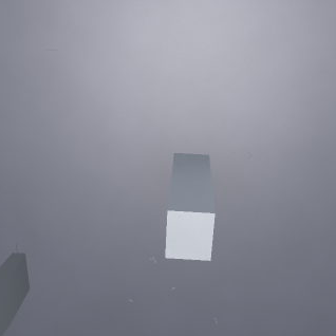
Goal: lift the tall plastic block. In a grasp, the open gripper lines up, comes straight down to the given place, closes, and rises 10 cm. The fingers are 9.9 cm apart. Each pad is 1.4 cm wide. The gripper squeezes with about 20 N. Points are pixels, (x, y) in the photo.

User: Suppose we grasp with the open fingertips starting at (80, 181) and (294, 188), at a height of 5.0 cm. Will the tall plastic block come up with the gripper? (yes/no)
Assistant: yes
